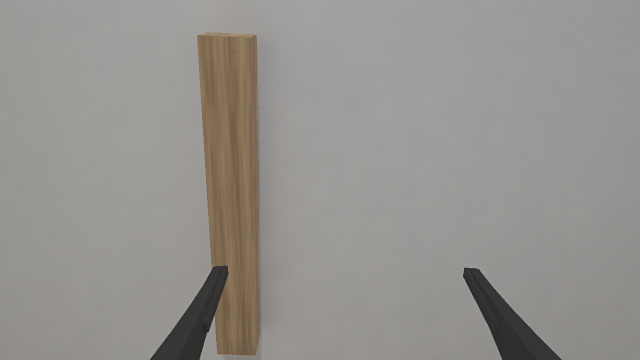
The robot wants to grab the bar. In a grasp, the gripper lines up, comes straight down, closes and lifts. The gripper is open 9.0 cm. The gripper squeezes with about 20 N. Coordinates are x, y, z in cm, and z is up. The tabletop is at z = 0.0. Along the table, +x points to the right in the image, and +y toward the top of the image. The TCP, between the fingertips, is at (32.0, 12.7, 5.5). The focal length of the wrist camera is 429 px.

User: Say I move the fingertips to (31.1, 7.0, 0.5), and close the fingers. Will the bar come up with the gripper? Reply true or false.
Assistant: false
